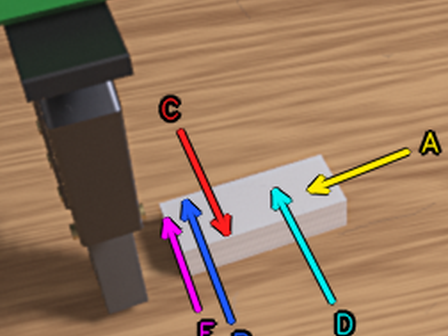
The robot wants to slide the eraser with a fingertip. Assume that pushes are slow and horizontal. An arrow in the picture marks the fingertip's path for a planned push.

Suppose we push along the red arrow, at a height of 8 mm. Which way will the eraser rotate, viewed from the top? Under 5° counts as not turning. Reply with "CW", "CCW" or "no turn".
CCW

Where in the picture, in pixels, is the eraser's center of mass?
(254, 214)

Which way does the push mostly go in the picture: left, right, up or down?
down

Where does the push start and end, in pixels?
From (180, 131) to (226, 232)
